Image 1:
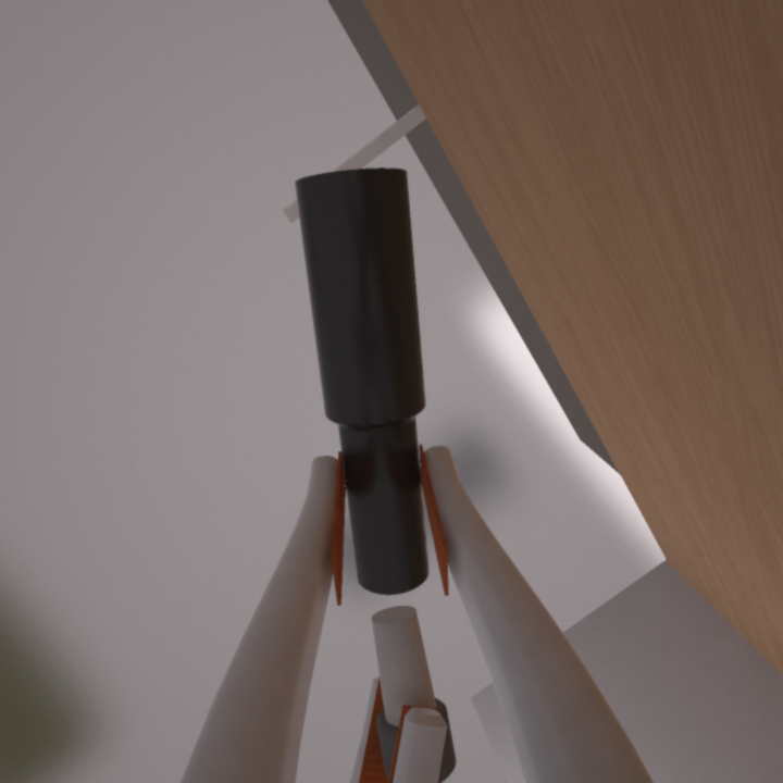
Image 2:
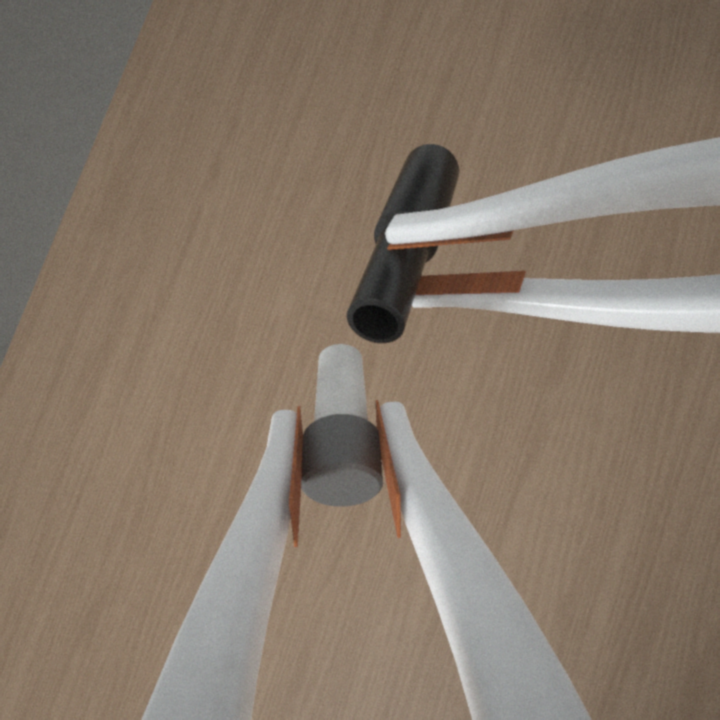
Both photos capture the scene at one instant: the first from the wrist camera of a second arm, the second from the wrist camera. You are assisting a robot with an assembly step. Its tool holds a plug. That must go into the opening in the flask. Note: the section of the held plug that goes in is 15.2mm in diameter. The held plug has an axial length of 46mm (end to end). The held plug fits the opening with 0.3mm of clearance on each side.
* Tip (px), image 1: [393, 614]
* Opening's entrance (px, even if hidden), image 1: [393, 574]
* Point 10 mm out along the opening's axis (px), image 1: [396, 605]
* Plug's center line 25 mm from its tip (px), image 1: [408, 698]
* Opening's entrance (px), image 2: [375, 322]
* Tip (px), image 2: [340, 359]
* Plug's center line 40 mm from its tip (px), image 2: [341, 469]
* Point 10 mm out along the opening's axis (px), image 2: [367, 343]
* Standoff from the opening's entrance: 18 mm
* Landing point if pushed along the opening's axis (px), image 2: [355, 321]
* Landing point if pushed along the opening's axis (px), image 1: [388, 561]

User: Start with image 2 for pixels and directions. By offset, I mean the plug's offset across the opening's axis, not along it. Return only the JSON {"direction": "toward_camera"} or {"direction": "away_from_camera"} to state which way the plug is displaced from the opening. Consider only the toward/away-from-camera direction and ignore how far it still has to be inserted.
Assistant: {"direction": "away_from_camera"}

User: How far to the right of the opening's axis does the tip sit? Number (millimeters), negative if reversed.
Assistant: -6

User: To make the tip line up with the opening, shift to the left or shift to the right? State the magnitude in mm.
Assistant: Right, 6 mm

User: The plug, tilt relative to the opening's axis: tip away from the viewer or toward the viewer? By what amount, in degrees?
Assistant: Away, 7°

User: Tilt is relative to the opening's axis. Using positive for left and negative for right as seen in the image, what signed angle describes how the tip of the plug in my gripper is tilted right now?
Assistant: 16°

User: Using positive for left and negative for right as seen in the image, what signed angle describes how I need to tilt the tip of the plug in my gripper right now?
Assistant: -16°

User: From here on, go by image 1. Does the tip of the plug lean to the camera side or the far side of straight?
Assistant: It leans to the far side, by 17°.

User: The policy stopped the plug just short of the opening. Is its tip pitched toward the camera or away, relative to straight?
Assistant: Its tip is pitched away from the camera.
